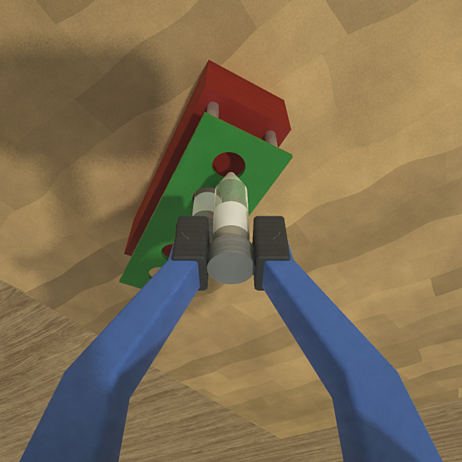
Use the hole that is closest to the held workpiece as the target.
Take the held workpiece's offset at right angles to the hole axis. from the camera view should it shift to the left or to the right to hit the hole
to the left
